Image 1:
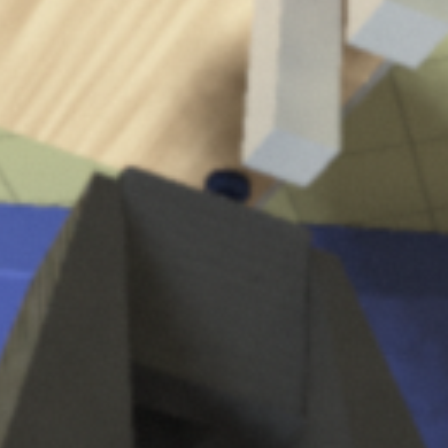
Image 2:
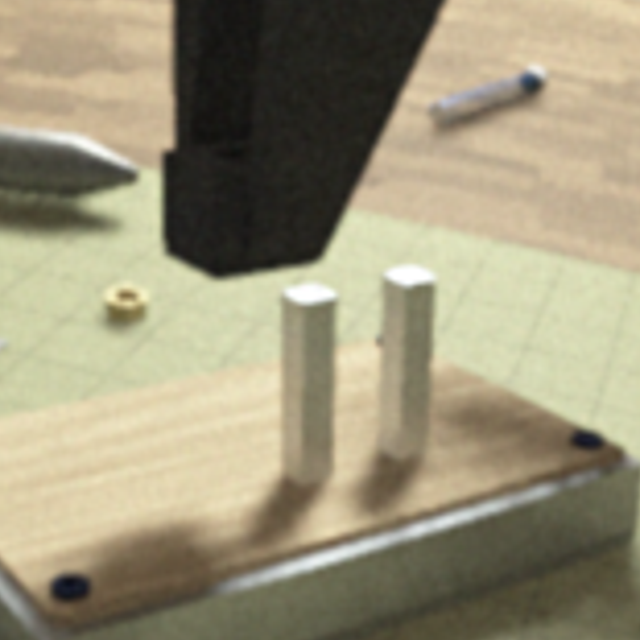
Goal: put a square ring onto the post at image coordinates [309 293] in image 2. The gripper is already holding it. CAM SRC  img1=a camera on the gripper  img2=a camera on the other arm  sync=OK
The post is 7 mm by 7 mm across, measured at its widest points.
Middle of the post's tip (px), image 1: (290, 157)
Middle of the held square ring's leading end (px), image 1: (179, 244)
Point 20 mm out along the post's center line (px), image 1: (281, 356)
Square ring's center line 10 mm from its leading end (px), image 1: (168, 342)
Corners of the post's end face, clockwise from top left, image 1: (274, 127), (339, 150), (305, 186), (242, 164)
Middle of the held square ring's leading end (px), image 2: (237, 259)
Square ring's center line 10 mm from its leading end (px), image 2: (237, 202)
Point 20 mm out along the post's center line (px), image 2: (310, 180)
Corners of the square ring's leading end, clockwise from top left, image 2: (160, 254), (256, 239), (316, 265), (216, 282)
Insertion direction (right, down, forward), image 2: [0.01, 0.92, 0.40]
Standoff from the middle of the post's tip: 6.0 mm
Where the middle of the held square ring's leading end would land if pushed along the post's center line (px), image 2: (237, 293)
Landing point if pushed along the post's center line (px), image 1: (184, 190)

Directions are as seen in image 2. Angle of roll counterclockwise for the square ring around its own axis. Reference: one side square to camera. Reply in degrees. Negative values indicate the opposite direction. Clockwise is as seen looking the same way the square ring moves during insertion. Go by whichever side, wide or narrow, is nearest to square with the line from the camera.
+30.5

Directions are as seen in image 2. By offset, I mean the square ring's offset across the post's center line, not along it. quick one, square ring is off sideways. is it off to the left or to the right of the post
to the left

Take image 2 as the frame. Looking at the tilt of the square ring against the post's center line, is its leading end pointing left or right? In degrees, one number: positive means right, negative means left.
-0.2

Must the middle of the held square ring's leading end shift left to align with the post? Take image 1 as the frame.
No

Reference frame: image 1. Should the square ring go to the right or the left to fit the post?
It should go to the right.

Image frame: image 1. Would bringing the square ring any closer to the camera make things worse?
No

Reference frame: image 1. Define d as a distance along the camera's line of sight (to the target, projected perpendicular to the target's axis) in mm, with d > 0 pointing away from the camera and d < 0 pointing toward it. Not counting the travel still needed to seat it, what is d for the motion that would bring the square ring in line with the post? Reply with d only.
-7.0
